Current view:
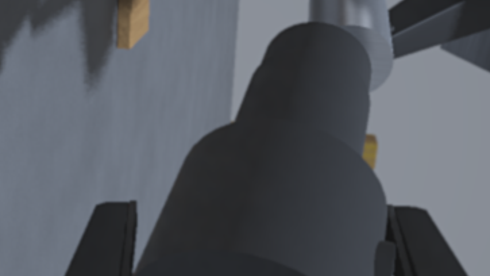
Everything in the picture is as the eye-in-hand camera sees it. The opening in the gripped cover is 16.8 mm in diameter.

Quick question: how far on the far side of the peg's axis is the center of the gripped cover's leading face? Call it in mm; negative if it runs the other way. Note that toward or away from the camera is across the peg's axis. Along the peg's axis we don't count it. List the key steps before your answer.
Leading end at (316, 68), peg at (349, 62)
Gap along the axis ≈ 1.5 mm
Pushed straight on, it lands at (316, 64)
Its miss has a component of 1.1 px farther from the camera
Scale that way ≈ 4.4 px/mm
Offset = 1.1 / 4.4 = 0.2 mm
=> 0.2
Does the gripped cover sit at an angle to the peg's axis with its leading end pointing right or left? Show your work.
Leading end at (316, 68)
30 mm back along its center line: (288, 170)
If it were straight, that would be at (314, 174)
The difference has a component of 25.4 px left
At about 6.35 px/mm, that's 25.4 / 6.35 = 4.0 mm
Its back end leans asin(4.0 / 30) = 8° that way, so its leading end points right
=> Right
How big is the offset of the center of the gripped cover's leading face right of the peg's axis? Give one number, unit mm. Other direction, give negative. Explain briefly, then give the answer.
Leading end at (316, 68), peg at (349, 62)
Gap along the axis ≈ 1.5 mm
Pushed straight on, it lands at (316, 64)
Its miss has a component of 32.7 px left
Scale that way ≈ 5.32 px/mm
Offset = 32.7 / 5.32 = 6.1 mm
=> -6.1
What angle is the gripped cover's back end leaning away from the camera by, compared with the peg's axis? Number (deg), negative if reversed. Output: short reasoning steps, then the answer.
Leading end at (316, 68)
30 mm back along its center line: (288, 170)
If it were straight, that would be at (314, 174)
The difference has a component of 2.6 px closer to the camera
At about 4.73 px/mm, that's 2.6 / 4.73 = 0.5 mm
Its back end leans asin(0.5 / 30) = 1° that way, so its leading end points farther from the camera
=> -1
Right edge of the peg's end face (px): (393, 61)
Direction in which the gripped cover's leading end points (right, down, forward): [0.26, -0.60, 0.76]
